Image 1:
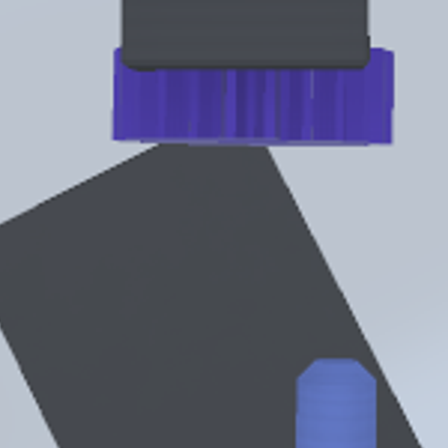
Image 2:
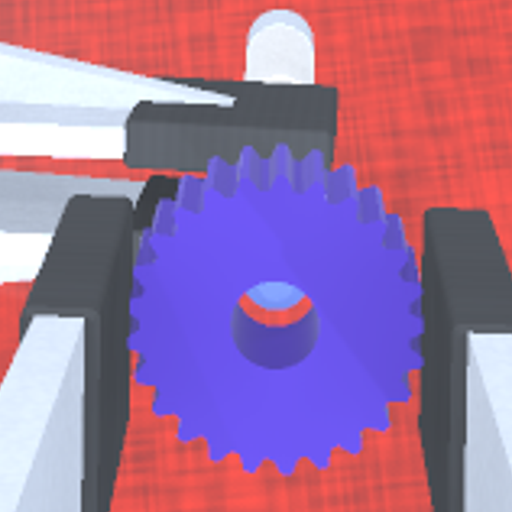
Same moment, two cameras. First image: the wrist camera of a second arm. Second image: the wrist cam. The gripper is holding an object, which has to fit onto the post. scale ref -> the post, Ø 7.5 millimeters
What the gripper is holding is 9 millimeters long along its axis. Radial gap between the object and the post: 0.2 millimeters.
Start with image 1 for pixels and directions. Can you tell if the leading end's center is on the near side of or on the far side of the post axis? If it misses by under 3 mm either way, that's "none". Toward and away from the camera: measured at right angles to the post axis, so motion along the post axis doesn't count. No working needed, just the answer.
none

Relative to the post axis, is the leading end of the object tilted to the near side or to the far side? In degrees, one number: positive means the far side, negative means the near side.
0

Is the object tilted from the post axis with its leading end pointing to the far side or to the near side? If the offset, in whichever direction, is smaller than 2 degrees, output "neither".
neither

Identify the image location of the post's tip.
[337, 360]

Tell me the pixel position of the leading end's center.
[253, 142]

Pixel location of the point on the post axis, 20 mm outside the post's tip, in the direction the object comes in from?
[339, 147]

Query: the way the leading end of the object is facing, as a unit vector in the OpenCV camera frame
[-0.01, 1.00, -0.09]

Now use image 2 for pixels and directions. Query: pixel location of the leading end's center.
[275, 285]

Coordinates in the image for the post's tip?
[275, 282]

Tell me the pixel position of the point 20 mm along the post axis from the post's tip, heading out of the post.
[273, 369]

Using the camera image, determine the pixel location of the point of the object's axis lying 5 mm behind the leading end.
[275, 307]

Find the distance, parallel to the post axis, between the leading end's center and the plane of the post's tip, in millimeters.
20.4 mm

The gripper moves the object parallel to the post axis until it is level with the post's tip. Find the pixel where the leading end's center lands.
[277, 206]

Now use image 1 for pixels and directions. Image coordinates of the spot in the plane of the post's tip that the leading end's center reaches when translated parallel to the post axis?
[249, 358]
